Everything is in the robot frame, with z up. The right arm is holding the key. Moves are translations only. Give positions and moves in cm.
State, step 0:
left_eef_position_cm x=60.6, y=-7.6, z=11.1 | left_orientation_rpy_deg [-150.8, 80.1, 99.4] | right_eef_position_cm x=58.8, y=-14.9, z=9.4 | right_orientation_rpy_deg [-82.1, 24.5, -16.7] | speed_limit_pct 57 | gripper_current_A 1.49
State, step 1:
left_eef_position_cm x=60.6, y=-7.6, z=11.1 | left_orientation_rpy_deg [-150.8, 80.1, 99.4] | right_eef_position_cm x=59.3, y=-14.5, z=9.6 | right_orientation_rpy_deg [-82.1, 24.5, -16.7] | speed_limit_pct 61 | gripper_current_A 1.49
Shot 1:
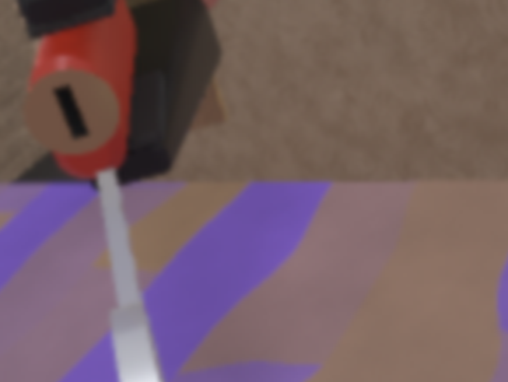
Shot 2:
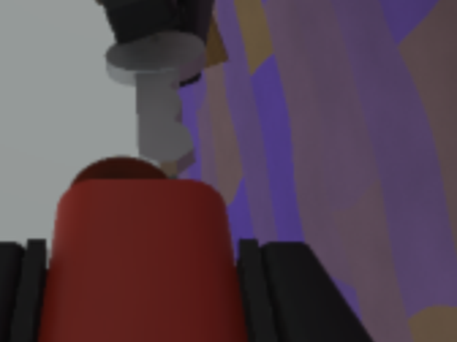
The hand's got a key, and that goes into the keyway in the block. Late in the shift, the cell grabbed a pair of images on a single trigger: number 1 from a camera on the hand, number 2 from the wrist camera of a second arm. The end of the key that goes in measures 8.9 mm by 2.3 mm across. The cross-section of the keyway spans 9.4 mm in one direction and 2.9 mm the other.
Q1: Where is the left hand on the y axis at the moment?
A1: -7.6 cm
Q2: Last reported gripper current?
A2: 1.49 A
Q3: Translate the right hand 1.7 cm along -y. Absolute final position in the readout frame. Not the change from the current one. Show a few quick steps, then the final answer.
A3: Now at x=59.3, y=-14.5, z=9.6
Move by x=0.0, y=-1.7, z=0.0
x: 59.3 + 0.0 = 59.3
y: -14.5 - 1.7 = -16.2
z: 9.6 + 0.0 = 9.6
Answer: x=59.3, y=-16.2, z=9.6
